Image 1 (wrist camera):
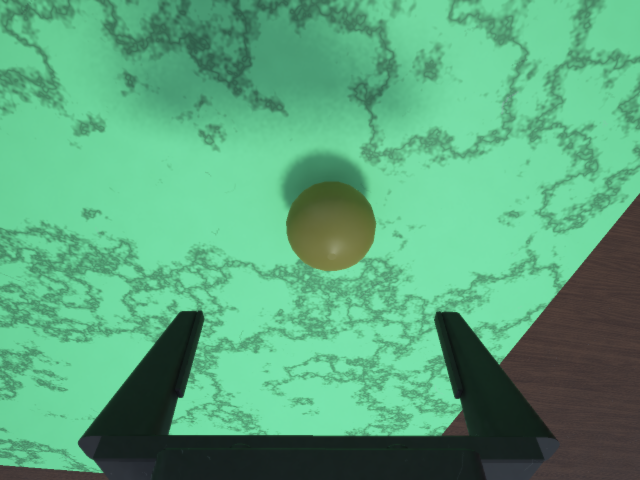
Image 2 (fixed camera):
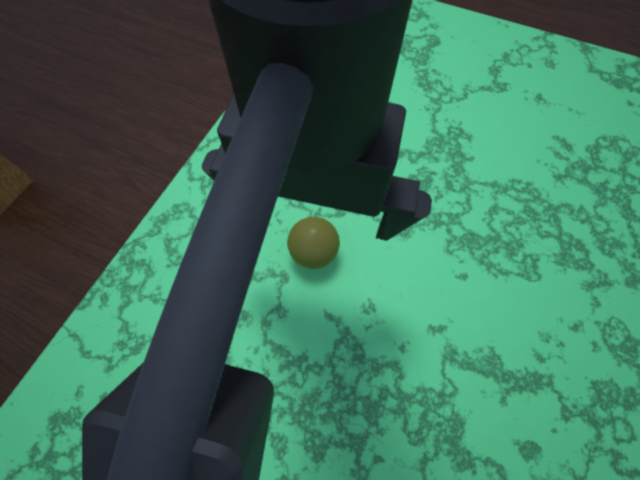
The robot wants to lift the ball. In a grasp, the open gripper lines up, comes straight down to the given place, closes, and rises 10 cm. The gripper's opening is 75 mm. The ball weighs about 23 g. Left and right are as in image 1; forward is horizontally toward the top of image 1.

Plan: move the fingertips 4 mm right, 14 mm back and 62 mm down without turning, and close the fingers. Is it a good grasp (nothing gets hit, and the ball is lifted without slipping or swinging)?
Yes

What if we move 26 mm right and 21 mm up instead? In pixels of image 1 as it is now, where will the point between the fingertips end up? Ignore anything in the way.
[410, 371]

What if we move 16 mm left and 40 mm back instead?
[276, 382]

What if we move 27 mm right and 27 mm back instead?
[394, 363]
